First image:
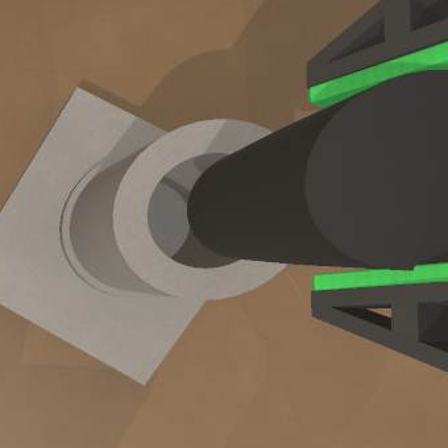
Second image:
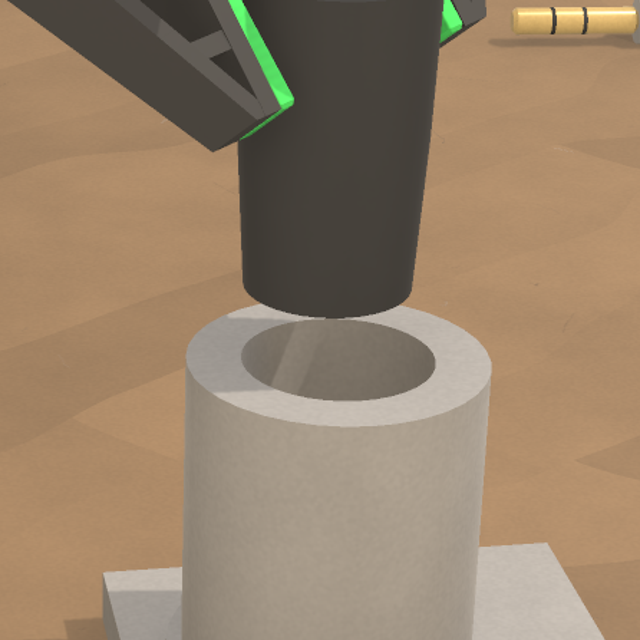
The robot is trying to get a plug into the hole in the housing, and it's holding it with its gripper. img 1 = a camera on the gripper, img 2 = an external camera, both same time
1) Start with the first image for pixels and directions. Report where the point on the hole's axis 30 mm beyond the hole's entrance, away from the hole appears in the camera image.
(300, 193)
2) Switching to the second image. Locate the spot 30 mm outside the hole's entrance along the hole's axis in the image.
(348, 130)
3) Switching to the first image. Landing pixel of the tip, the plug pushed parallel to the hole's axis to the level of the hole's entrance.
(222, 210)
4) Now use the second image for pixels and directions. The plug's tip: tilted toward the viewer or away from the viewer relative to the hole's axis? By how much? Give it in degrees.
0°
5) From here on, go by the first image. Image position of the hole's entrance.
(209, 211)
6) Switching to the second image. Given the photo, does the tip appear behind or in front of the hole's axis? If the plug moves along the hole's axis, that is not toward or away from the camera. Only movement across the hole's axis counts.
Behind
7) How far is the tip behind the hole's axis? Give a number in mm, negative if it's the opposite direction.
2
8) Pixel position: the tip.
(327, 283)
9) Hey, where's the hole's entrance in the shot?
(338, 358)
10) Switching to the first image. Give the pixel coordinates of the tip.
(246, 205)
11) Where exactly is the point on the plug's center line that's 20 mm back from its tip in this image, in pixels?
(314, 192)
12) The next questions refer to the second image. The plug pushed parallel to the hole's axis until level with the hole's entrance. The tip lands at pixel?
(324, 352)
